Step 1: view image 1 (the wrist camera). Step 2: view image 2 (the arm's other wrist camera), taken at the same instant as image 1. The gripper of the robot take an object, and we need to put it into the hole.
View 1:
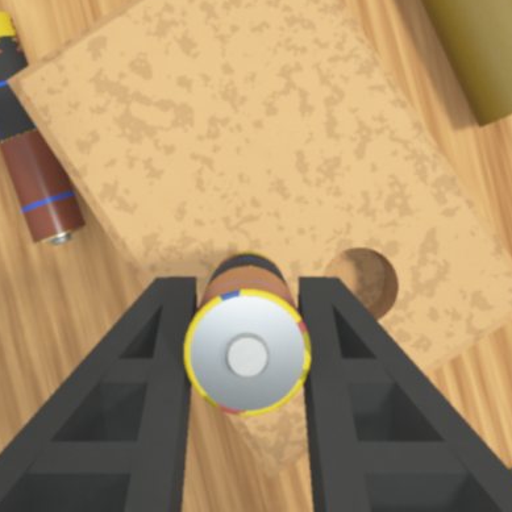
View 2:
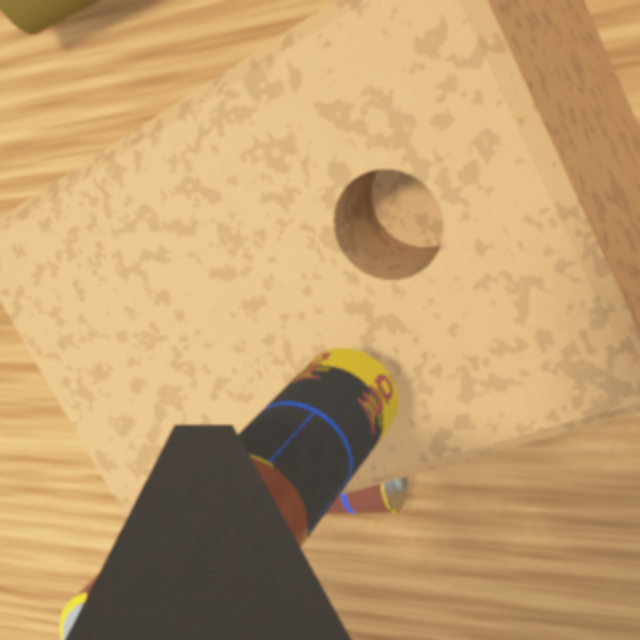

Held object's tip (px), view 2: (350, 393)
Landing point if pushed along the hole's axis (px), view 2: (368, 372)
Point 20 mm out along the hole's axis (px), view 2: (308, 292)
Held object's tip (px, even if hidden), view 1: (247, 288)
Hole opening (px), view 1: (359, 286)
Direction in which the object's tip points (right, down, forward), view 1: [0.00, 0.00, 1.00]

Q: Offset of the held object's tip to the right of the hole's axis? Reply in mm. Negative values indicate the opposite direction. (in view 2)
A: -1
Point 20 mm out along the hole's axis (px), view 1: (384, 306)
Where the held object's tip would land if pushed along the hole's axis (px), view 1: (247, 283)
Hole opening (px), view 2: (387, 225)
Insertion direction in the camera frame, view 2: [0.47, -0.42, 0.78]

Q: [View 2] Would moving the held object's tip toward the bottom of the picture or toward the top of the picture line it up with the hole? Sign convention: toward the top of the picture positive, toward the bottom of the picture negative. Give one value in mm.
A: 16

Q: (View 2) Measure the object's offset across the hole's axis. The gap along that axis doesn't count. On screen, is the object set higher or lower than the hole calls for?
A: lower
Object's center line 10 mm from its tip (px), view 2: (312, 436)

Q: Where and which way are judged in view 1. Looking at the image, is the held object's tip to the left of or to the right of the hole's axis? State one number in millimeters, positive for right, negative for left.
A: -16

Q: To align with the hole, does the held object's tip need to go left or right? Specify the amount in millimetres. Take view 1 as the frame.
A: 16 mm right

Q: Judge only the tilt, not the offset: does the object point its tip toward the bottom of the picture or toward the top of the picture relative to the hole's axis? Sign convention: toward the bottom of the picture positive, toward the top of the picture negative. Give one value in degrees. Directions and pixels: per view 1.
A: 0
